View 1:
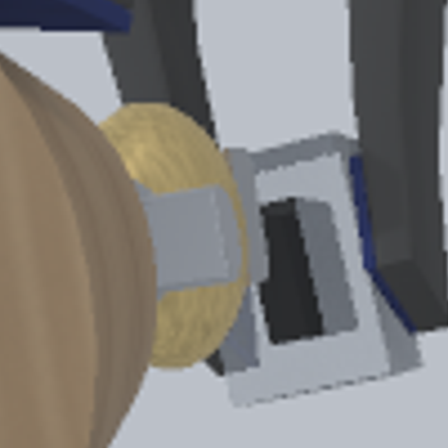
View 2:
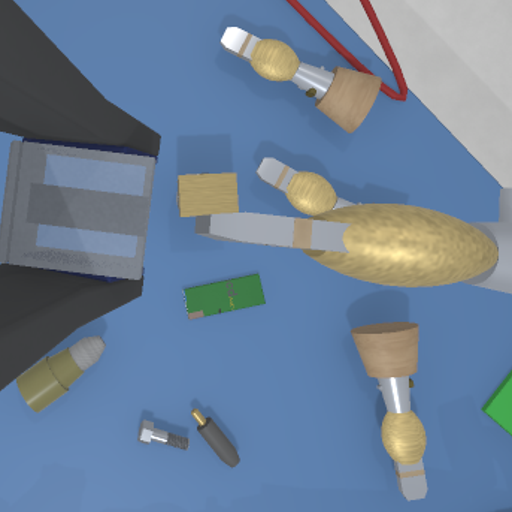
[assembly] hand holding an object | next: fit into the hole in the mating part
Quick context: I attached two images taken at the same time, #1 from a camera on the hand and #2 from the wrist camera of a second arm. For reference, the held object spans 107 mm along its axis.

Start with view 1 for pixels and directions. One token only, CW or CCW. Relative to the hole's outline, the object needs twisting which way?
CCW

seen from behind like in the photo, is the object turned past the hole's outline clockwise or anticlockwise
clockwise

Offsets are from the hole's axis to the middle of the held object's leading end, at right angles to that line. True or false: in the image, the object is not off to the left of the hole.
False

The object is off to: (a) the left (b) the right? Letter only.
a

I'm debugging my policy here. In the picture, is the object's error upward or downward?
Upward

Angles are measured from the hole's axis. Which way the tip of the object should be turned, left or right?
It should be turned to the right.

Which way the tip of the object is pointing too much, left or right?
It points too much to the left.

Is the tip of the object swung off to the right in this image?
No.

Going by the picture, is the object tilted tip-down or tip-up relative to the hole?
tip-up

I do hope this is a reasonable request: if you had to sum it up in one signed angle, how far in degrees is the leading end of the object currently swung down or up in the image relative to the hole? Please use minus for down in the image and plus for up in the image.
+5°
